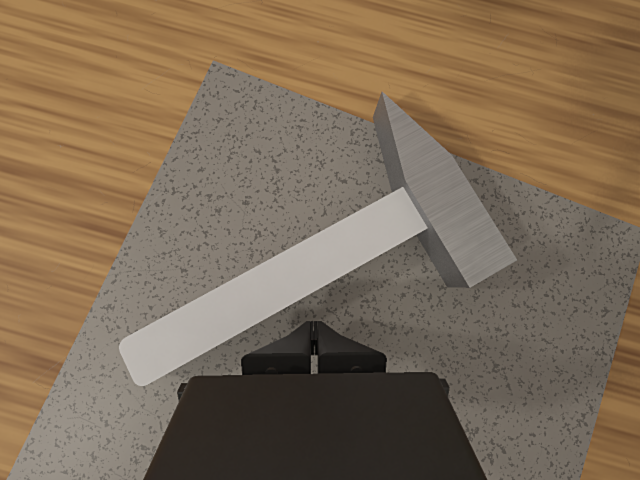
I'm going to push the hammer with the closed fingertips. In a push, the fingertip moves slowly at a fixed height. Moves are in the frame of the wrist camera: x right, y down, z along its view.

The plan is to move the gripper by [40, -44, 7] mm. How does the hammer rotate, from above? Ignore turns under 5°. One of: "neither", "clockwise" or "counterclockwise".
clockwise
